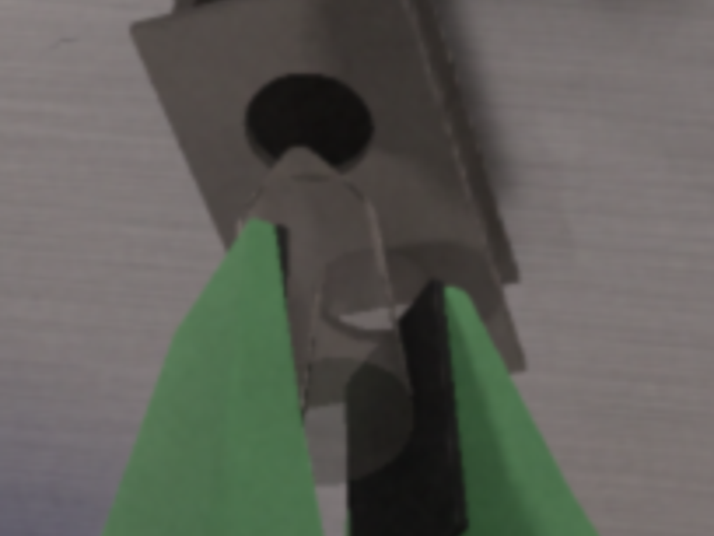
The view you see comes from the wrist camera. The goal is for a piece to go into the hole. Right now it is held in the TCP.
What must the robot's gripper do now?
Tilt the piece's tail end 9 degrees left and 3 degrees farther from the camera, pivoting on its tip. Shift the piece 1 mm right and 1 mm farther from the camera. Then guide it straight in.
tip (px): [298, 160]
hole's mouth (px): [308, 128]
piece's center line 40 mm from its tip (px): [329, 422]
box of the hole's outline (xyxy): [244, 73, 373, 181]
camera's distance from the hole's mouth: 15.4 cm
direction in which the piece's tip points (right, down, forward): [-0.08, -0.45, 0.89]
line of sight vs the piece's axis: 34 degrees
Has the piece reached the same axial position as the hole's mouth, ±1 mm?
no
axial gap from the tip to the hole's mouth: 8 mm
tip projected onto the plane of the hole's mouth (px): [305, 120]
